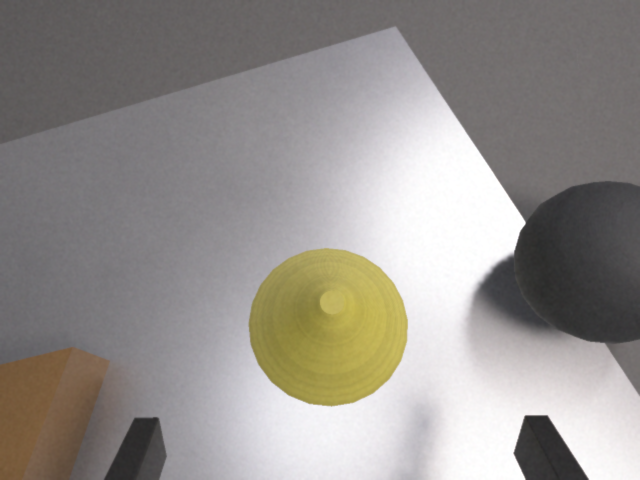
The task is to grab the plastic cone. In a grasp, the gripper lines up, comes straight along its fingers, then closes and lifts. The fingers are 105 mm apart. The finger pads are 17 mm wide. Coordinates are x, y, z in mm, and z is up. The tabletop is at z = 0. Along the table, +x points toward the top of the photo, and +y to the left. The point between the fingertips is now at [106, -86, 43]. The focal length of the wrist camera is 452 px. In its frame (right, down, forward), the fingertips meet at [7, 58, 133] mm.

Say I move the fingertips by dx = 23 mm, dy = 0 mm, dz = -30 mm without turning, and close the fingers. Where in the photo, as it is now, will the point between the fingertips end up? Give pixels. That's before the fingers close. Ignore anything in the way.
[334, 368]

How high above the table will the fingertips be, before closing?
13 mm

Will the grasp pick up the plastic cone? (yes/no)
no
